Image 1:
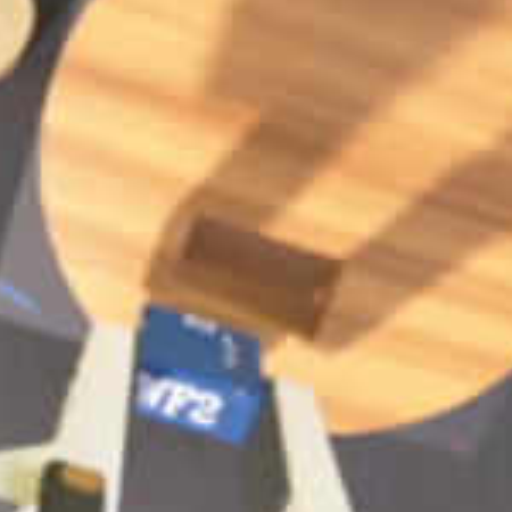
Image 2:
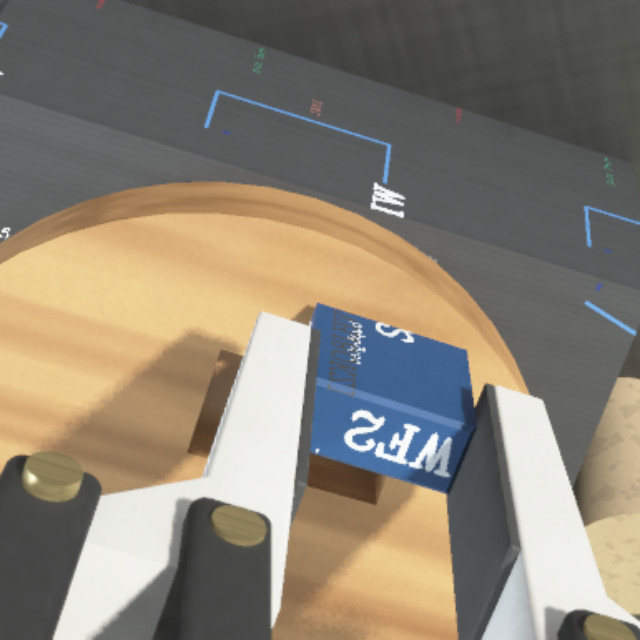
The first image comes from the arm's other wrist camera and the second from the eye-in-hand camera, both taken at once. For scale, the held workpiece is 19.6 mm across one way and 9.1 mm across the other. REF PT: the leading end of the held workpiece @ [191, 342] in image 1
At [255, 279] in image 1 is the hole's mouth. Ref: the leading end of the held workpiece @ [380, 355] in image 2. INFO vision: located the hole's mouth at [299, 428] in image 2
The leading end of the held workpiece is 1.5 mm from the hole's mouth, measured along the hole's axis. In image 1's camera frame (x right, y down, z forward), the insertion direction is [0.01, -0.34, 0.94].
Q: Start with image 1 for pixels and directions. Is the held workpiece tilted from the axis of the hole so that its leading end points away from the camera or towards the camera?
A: Away
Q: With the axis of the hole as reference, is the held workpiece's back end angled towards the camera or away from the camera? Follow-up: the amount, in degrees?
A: 2 degrees towards
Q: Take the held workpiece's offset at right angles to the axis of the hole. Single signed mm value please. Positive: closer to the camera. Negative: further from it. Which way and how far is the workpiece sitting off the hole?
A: -10.4
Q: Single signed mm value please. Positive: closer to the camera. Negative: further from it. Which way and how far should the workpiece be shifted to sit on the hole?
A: 10.4
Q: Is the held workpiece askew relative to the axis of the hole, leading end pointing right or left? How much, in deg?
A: 2 degrees left
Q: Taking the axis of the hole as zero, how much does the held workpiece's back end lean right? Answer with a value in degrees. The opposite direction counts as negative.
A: 2
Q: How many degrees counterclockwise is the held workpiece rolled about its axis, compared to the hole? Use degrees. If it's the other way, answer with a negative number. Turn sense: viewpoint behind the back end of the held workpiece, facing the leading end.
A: -1
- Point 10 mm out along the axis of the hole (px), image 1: [258, 305]
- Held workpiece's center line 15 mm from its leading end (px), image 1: [192, 385]
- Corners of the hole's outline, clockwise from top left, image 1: [195, 213], [346, 262], [313, 341], [165, 295]
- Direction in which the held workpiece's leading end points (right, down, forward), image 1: [-0.02, -0.31, 0.95]
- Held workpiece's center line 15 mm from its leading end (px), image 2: [380, 414]
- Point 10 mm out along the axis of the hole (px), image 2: [297, 467]
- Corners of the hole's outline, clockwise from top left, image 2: [220, 349], [413, 404], [376, 505], [186, 452]
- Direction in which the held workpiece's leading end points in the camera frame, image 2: [-0.02, -0.31, 0.95]
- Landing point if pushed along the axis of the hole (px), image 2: [379, 350]
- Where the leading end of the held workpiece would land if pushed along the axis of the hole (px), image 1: [191, 338]
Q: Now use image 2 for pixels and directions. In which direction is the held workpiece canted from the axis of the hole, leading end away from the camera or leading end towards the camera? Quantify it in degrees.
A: 2 degrees towards
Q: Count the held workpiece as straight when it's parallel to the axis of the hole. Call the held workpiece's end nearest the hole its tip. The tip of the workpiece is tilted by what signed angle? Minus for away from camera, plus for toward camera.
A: +2°
